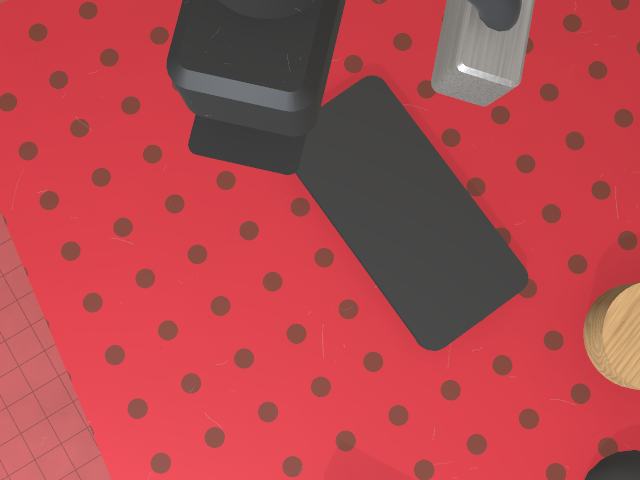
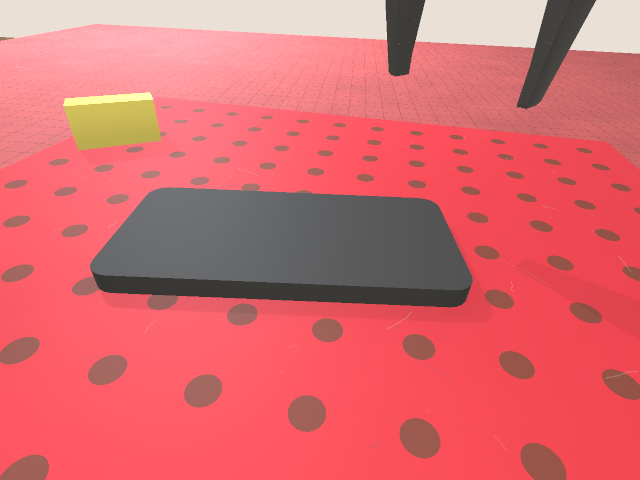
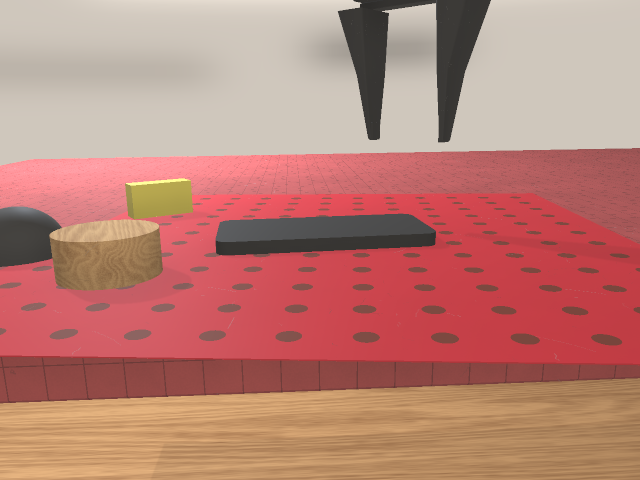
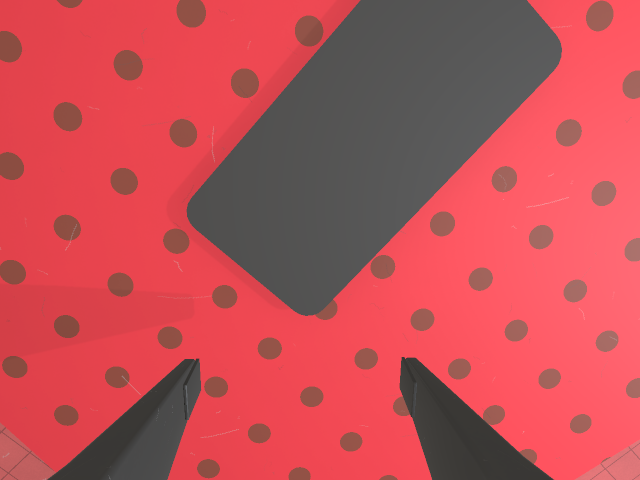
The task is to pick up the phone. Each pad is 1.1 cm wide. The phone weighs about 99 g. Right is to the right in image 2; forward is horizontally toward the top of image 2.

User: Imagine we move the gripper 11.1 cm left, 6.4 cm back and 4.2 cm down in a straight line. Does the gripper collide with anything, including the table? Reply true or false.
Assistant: false
